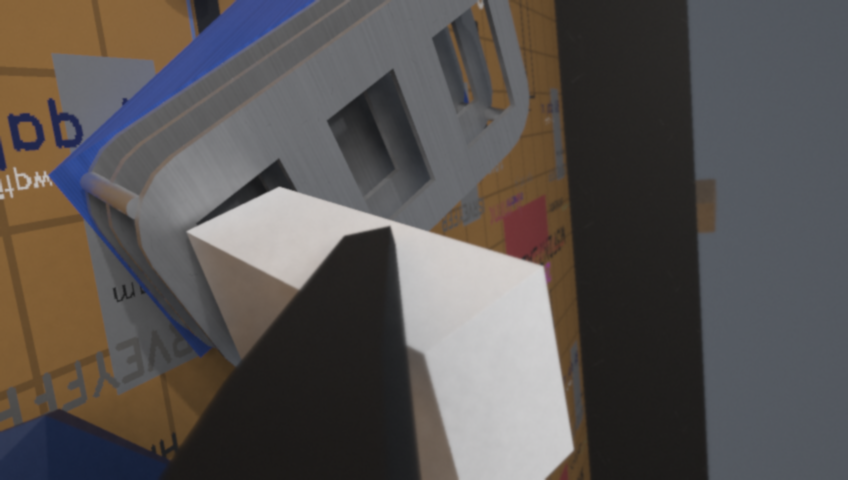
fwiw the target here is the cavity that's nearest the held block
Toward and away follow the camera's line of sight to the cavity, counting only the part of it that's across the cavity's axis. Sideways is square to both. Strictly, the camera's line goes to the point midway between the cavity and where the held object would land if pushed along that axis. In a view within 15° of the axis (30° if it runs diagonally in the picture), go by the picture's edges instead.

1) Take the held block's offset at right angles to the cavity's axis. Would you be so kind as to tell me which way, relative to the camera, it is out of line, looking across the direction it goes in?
Toward the camera
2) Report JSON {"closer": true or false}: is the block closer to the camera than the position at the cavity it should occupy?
{"closer": true}
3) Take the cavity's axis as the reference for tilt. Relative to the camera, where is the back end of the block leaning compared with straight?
Toward the camera
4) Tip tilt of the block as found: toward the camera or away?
As found, the tip is tilted 6° away from the camera.
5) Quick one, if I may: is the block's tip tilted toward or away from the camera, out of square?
Away
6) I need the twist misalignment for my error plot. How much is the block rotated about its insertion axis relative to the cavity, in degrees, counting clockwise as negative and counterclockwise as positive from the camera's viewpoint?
-13°
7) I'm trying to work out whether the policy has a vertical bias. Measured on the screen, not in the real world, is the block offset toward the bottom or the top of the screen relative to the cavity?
Bottom
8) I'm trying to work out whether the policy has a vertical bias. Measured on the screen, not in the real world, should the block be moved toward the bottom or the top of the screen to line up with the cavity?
Top
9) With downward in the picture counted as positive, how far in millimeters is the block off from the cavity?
+8 mm
